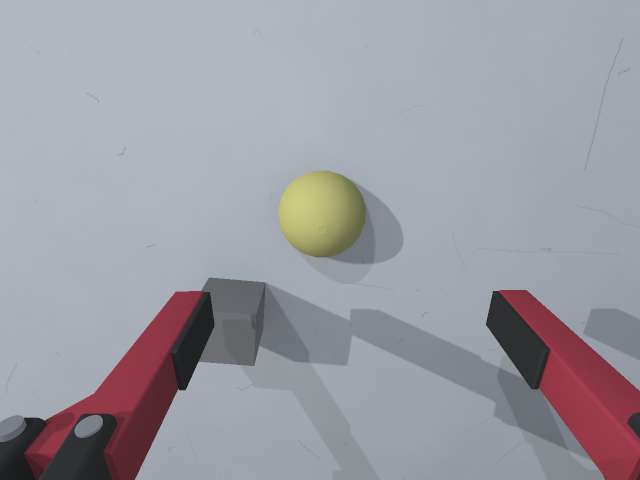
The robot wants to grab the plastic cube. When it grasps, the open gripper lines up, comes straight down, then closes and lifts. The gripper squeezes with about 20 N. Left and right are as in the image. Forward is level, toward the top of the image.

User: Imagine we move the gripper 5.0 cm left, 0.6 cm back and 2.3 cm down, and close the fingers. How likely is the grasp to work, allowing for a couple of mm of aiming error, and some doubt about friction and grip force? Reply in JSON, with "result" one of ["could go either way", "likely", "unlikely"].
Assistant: {"result": "could go either way"}
